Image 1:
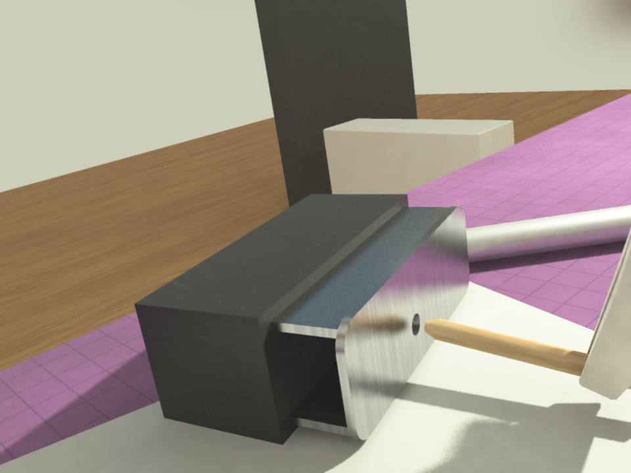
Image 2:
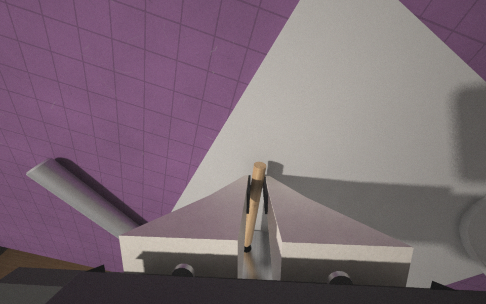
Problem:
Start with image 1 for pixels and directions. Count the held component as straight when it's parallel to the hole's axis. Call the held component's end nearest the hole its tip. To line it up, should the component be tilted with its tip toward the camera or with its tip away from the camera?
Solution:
Tilt it 3.5° with its tip toward the camera.
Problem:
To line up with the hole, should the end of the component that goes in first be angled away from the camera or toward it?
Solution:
toward
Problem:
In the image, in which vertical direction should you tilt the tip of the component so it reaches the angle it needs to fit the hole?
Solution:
Down
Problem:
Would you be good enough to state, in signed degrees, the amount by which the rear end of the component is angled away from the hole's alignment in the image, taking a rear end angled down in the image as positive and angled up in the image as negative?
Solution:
+7.2°
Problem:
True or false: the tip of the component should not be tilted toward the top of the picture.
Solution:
True
